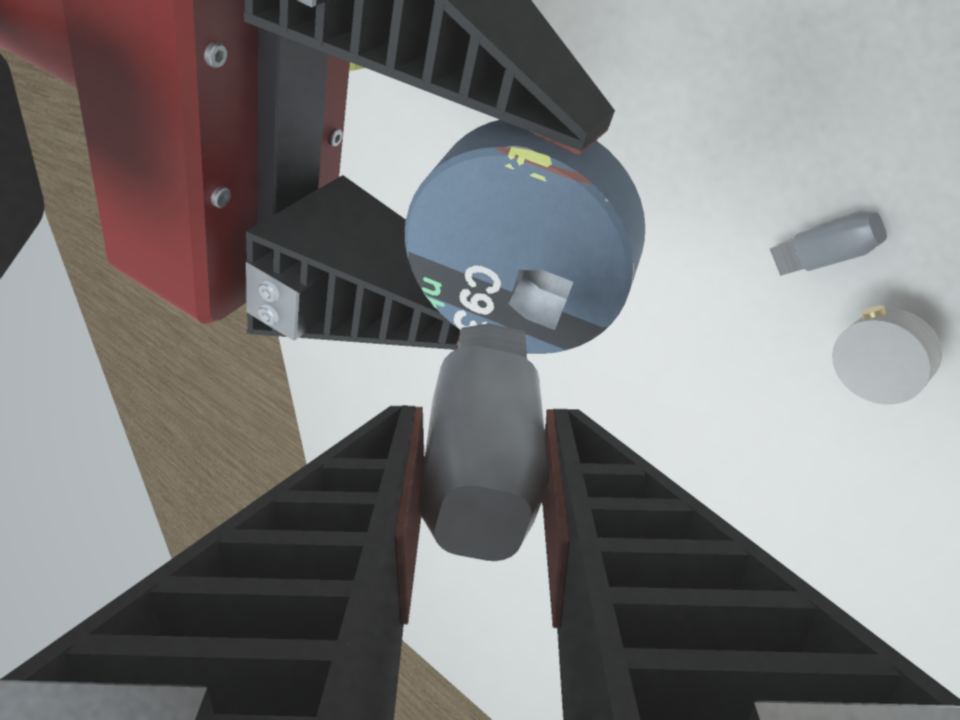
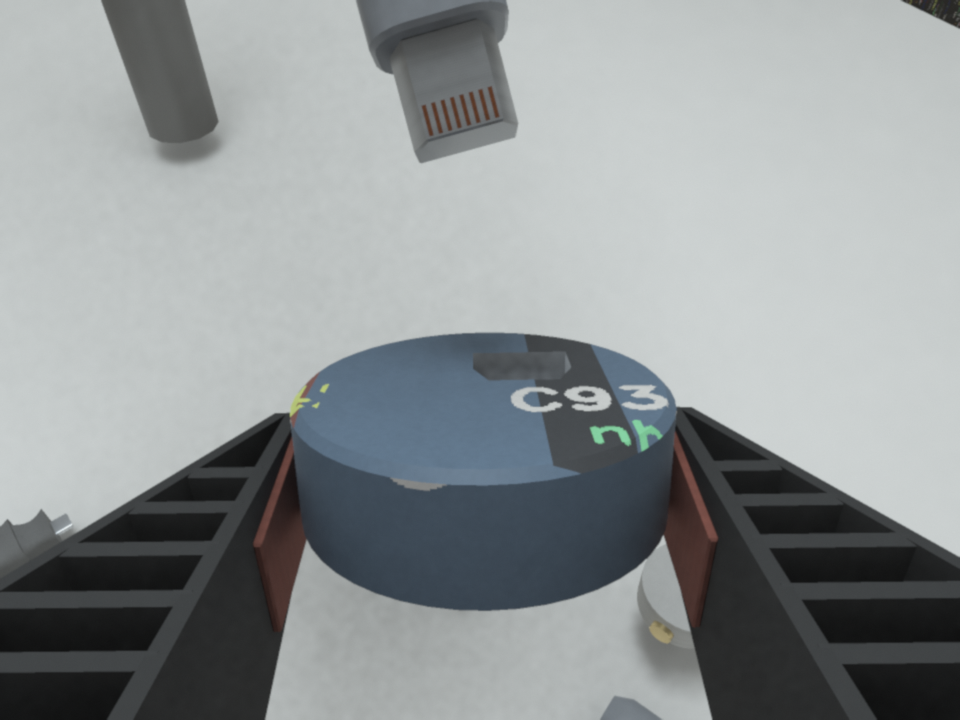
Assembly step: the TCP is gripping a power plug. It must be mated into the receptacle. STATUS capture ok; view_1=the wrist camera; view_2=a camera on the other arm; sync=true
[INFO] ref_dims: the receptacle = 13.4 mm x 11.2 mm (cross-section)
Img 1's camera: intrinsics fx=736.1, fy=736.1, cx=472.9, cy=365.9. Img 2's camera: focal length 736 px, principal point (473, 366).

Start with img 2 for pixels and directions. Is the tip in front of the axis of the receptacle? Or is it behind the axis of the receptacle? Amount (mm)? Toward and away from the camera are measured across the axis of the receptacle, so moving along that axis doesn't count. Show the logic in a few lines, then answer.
Img 2: tip at (466, 141), receptacle at (521, 365)
Img 1: tip at (485, 355), receptacle at (538, 296)
Let g be the gap along the axis, d the offset away from img 2's camera, and s the offset to the right in img 2
s ≈ -6.7 mm
In img 2 it looks 26.8 mm out along the axis: 0.94 g + 0.34 d + 0.01 s = 26.8
In img 1 it looks -3.9 mm across the axis (right is positive): 1.0 d + 0.06 s = -3.9
Solving: g = 29.8 mm, d = -3.5 mm
Final answer: in front, 3.5 mm
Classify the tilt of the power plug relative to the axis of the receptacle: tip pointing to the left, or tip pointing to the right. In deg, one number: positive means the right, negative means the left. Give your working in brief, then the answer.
Tip at (466, 141)
10 mm back along its center line: (445, 58)
If it were straight, that would be at (465, 51)
The difference has a component of 21.0 px to the left
At about 8.52 px/mm, that's 21.0 / 8.52 = 2.5 mm
Its back end leans asin(2.5 / 10) = 14° that way, so its tip points to the right
Final answer: 14
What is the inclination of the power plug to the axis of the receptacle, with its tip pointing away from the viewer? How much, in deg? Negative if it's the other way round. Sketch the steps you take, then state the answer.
If it were straight, the power plug would be seen about 87° from end-on
It's seen about 102° from end-on
Its back end leans 102 - 87 = 15° away from the viewer, so its tip points toward the viewer
Final answer: -15
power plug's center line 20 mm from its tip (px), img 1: (484, 422)
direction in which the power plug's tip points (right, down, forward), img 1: [0.02, -0.51, 0.86]
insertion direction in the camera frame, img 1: [0.33, -0.62, 0.71]
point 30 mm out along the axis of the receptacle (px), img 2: (522, 137)
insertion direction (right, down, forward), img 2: [0.02, 0.94, 0.34]
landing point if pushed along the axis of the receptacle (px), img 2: (471, 374)
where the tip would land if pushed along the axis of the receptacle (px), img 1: (532, 265)
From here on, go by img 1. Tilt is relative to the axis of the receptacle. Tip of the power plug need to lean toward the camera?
Yes
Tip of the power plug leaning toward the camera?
No
